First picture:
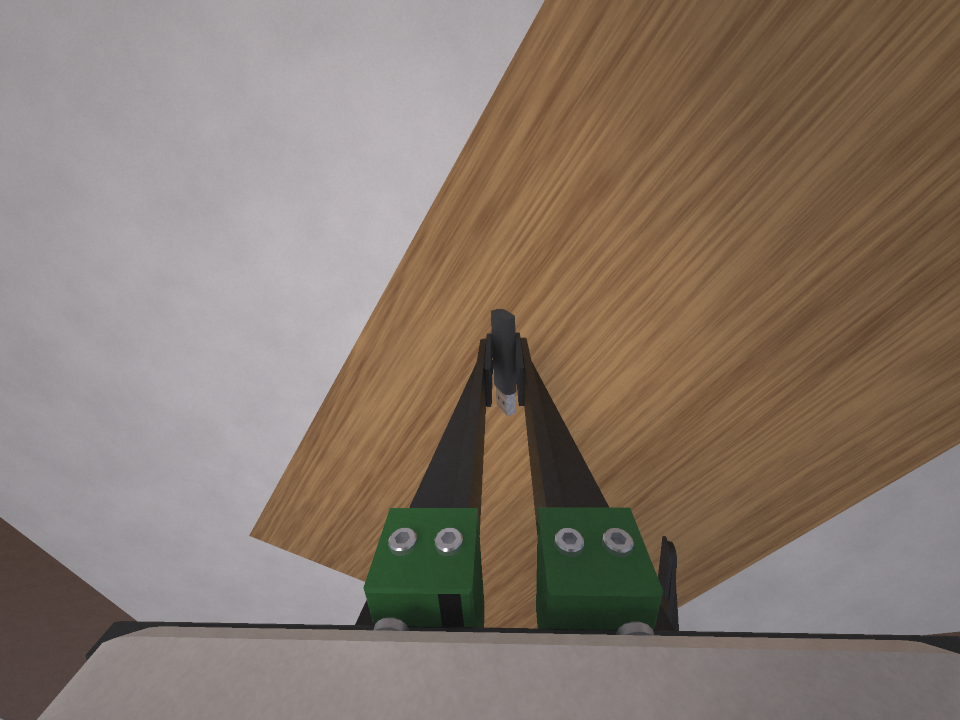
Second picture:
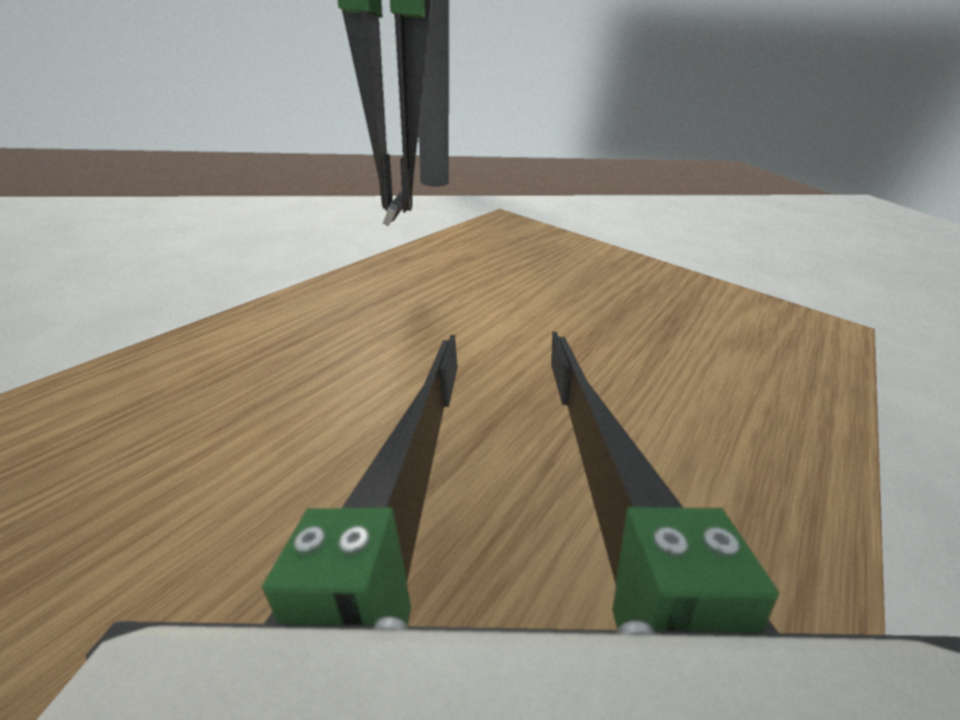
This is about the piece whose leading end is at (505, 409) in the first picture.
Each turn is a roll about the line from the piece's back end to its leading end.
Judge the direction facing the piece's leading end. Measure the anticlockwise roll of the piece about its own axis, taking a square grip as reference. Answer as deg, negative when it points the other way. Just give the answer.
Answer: -26
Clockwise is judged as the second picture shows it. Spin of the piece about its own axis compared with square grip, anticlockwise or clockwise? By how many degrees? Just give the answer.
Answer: Clockwise, 26 degrees
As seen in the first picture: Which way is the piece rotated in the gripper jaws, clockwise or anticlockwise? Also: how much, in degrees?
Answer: Anticlockwise, 26 degrees
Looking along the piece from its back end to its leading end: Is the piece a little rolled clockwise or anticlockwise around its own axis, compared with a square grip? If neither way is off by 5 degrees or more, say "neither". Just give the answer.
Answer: Anticlockwise
